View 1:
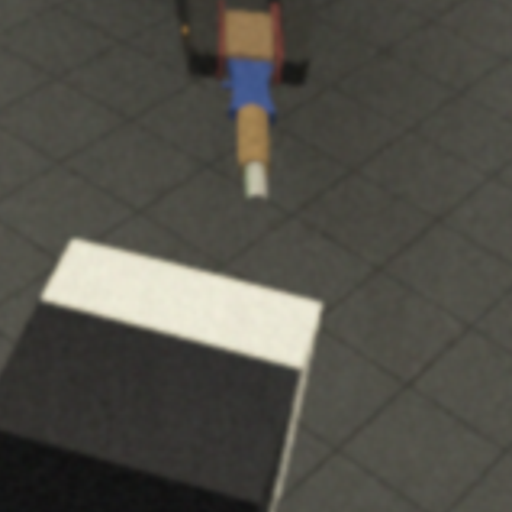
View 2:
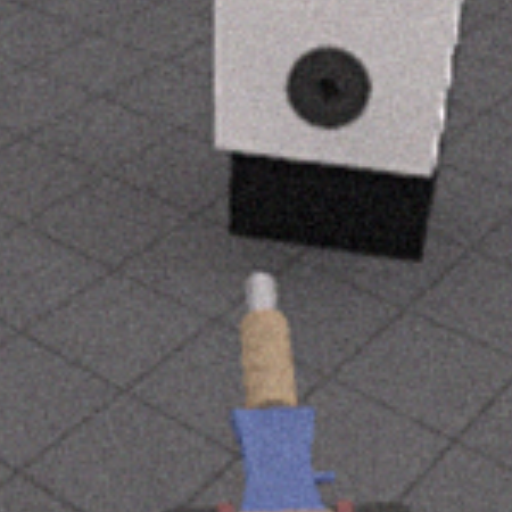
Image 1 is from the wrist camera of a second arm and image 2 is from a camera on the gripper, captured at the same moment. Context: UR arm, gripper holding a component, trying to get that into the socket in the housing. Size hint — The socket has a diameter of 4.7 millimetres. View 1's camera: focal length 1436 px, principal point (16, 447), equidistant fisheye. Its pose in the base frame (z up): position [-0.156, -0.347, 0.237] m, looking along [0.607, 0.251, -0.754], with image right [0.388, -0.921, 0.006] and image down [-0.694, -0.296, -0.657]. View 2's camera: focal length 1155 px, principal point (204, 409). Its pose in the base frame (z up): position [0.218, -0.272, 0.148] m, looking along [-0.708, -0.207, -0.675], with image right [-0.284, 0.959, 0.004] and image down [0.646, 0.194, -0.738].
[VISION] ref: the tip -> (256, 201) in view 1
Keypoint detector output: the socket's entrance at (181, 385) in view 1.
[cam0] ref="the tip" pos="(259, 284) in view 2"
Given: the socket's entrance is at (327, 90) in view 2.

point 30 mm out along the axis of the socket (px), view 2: (297, 172)
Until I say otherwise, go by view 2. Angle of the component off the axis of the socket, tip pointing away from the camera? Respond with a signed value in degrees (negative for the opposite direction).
5.1
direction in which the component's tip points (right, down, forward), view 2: [-0.02, -0.66, 0.75]
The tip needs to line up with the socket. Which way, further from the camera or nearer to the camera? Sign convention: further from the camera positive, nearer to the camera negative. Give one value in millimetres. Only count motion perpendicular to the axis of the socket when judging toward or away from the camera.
-2
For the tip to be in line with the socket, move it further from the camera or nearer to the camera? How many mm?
nearer, 2 mm
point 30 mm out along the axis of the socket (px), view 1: (222, 281)
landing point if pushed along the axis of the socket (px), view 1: (180, 392)
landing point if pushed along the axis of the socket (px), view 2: (326, 101)
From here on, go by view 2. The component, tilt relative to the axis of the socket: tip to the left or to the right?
left
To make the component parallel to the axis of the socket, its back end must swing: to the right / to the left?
left
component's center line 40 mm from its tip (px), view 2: (278, 470)
